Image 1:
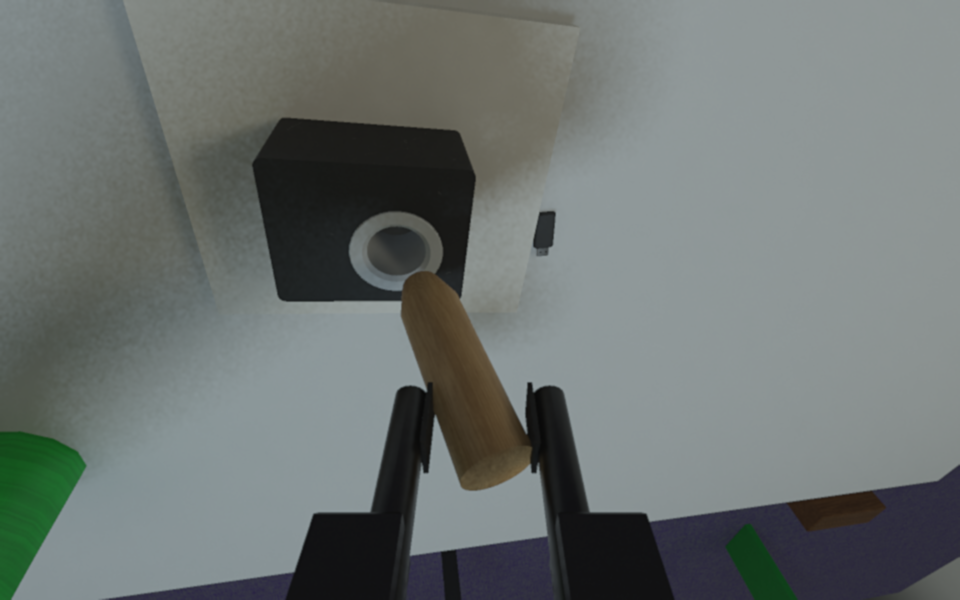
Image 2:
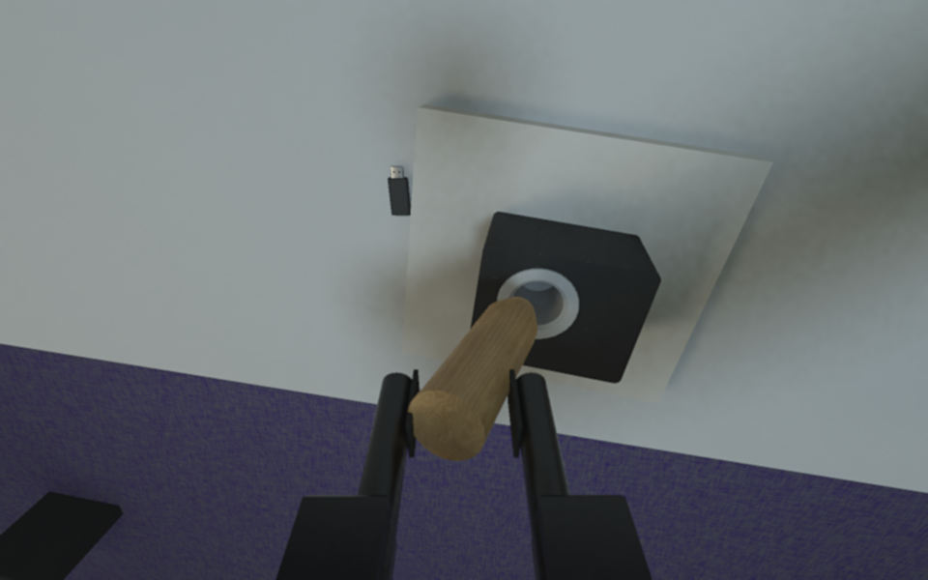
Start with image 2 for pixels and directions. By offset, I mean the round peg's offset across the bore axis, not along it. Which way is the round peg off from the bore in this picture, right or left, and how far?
Left, 9.0 mm

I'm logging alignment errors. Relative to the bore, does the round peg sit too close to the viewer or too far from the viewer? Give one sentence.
It sits too close to the viewer.

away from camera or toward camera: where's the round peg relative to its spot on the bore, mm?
toward camera, 5.9 mm

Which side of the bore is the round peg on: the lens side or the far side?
the lens side

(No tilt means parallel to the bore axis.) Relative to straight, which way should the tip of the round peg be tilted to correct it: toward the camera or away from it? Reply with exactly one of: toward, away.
toward

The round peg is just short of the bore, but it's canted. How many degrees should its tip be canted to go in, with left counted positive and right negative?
+12°

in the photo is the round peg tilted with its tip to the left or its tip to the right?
right

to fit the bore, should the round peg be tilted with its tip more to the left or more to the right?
left
